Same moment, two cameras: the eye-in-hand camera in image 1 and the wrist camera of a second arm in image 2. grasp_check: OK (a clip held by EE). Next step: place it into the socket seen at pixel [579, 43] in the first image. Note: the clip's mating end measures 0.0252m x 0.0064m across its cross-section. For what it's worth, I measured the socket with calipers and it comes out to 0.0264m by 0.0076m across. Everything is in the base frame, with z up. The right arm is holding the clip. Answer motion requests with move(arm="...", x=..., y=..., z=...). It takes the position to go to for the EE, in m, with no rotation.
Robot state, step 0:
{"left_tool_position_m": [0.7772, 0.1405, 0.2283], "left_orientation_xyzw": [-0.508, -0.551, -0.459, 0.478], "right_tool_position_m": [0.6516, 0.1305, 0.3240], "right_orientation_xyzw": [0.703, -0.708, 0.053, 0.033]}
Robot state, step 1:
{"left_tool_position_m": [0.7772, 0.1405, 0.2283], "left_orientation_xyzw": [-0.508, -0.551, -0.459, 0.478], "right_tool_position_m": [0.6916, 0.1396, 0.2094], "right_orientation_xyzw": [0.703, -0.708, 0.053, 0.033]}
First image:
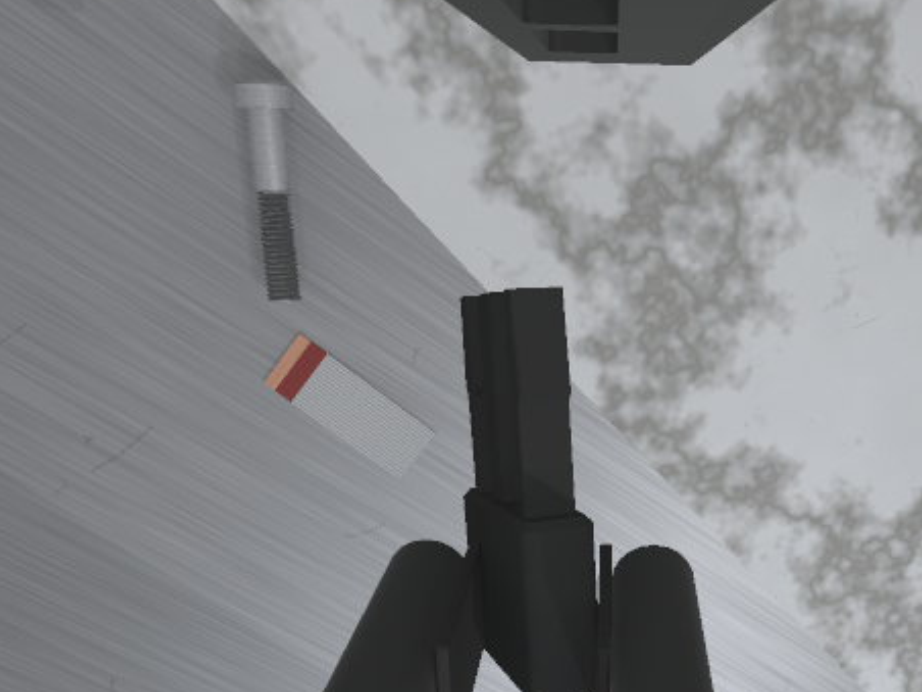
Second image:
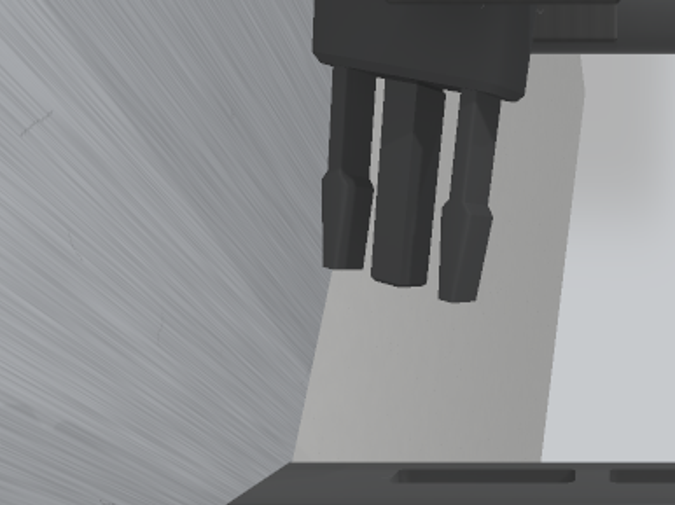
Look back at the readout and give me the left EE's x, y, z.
[0.7772, 0.1405, 0.2283]
